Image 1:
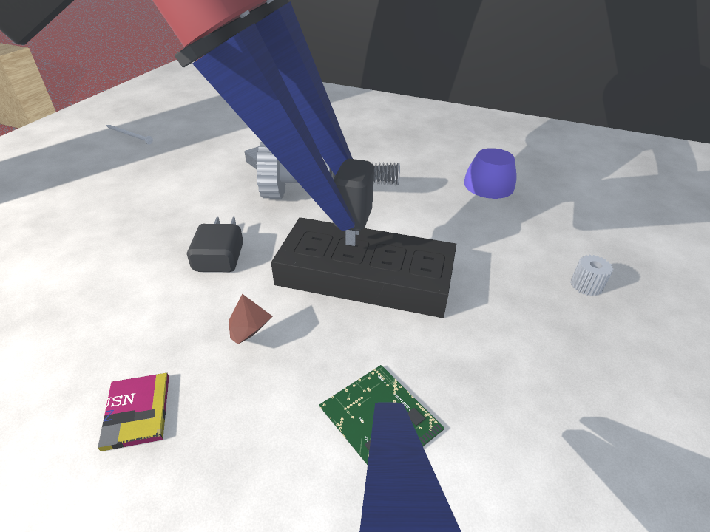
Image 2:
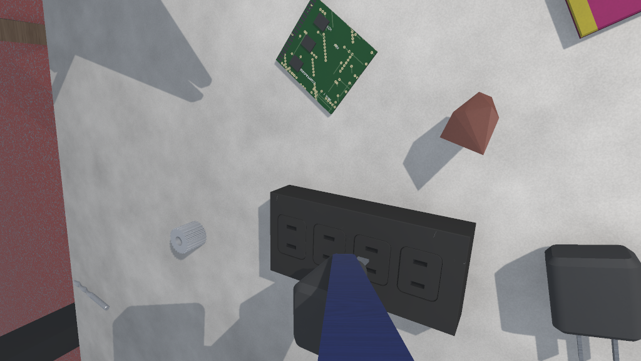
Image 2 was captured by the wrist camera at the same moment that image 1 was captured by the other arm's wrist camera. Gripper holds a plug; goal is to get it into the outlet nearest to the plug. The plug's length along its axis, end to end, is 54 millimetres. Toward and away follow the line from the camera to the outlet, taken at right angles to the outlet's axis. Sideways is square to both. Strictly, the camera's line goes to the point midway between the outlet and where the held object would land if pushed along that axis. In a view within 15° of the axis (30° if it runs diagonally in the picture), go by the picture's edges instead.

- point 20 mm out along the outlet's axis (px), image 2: (355, 276)
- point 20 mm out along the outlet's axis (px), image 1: (350, 226)
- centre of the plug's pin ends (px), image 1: (352, 239)
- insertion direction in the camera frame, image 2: [0.50, -0.21, 0.84]
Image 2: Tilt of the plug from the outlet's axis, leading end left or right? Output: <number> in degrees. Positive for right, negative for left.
0
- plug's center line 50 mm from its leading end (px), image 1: (354, 174)
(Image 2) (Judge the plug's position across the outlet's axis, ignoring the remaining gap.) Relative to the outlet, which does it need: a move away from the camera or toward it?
toward
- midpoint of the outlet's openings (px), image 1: (350, 250)
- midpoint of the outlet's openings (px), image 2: (370, 260)
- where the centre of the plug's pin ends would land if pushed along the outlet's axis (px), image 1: (352, 248)
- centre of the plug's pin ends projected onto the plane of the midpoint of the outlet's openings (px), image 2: (369, 263)
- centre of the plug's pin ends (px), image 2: (363, 269)
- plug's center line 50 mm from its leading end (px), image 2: (314, 319)
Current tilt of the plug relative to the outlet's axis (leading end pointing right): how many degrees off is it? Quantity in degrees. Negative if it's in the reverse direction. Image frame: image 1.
0
